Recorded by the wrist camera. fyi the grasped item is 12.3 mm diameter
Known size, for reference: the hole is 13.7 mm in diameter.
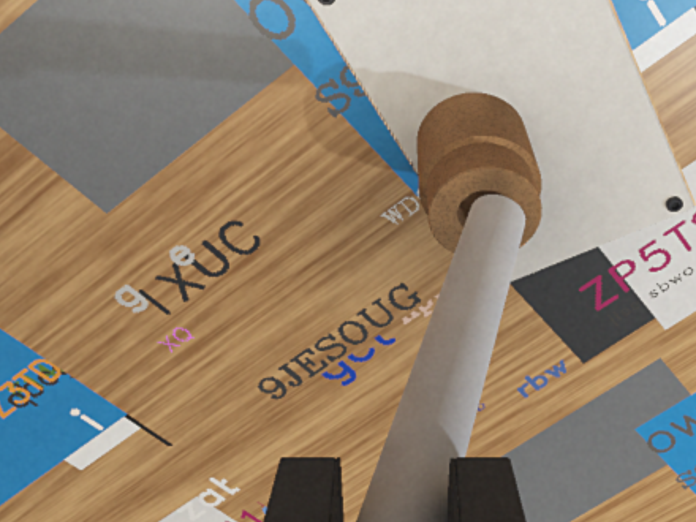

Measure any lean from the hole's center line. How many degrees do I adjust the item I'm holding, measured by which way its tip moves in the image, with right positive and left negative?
-19°
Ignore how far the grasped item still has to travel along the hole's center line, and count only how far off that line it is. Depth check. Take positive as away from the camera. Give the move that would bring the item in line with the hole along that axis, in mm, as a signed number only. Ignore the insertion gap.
+10
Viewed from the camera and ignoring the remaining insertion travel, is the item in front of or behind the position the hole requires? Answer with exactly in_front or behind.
in_front
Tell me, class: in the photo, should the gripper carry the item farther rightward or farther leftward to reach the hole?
It should carry it farther leftward.
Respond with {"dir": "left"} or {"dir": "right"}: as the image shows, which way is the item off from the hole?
{"dir": "right"}
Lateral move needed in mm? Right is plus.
-3 mm
